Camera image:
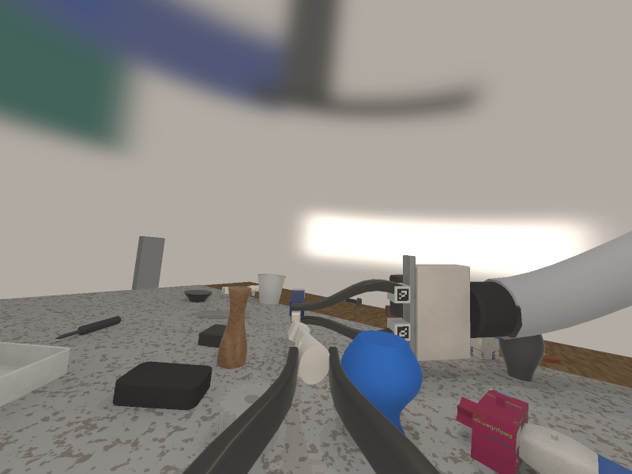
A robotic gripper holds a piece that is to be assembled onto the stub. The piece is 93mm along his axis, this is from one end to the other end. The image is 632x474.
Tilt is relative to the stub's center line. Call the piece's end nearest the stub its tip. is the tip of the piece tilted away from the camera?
yes
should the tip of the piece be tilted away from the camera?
no
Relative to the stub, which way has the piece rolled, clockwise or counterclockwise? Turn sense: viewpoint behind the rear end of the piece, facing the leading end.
Clockwise
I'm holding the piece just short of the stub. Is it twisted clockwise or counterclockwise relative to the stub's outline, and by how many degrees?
Clockwise, 24.8 degrees.
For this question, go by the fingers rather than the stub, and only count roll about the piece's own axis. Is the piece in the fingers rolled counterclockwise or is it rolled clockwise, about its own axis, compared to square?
Clockwise
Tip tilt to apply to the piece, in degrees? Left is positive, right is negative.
-6.3°
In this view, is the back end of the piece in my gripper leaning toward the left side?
No
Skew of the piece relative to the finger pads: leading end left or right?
Left
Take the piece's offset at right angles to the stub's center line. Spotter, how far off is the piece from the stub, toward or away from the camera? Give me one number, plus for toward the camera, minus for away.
-2.8 mm
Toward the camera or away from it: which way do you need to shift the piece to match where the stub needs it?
Toward
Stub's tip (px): [295, 317]
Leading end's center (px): [297, 329]
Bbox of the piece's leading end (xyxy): [286, 318, 307, 339]
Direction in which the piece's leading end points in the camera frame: [-0.18, 0.18, 0.97]
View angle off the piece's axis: 11.5°
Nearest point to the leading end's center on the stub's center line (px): [294, 325]
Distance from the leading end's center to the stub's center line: 3.6 mm
